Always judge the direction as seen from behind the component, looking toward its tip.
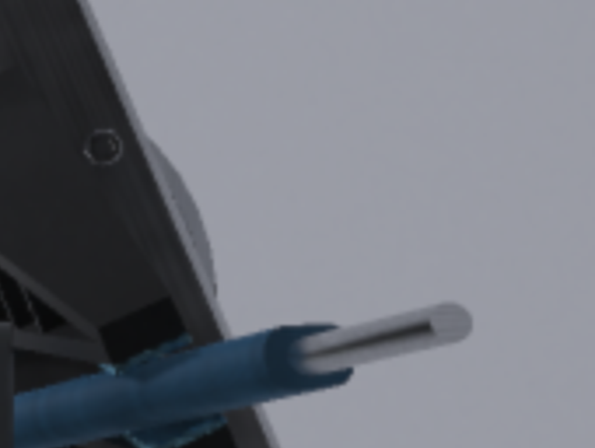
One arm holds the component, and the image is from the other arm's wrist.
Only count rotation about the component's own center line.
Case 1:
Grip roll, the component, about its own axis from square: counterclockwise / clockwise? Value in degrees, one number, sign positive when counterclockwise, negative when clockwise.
19.4
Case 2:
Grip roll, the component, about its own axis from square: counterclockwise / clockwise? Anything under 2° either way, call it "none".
Counterclockwise
